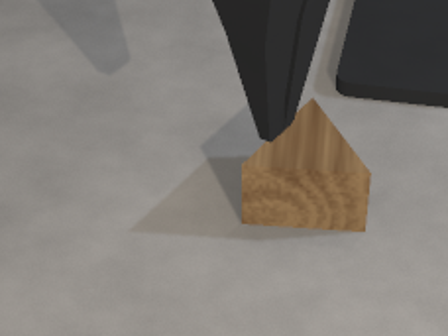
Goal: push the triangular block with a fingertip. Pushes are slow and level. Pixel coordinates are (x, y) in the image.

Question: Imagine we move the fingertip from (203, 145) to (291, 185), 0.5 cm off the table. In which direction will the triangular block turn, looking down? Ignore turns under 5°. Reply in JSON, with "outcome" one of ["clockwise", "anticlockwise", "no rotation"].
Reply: {"outcome": "no rotation"}

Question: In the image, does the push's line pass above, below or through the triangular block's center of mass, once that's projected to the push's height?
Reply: Through it

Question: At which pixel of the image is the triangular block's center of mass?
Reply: (306, 173)
